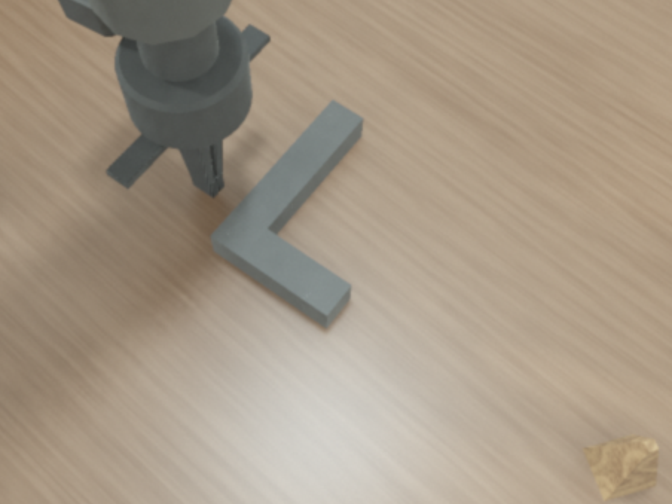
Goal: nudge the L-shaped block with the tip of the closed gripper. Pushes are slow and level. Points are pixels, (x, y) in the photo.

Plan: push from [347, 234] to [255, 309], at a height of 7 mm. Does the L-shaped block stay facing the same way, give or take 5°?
No.
